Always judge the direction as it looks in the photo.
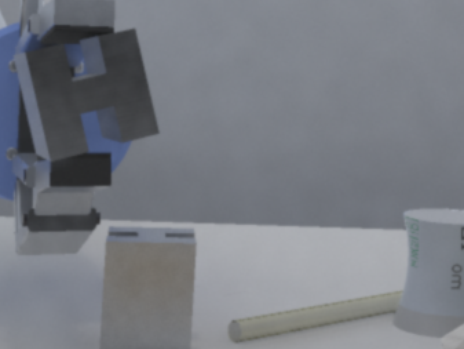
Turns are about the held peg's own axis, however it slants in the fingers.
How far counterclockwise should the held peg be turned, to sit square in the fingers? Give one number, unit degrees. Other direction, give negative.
-15
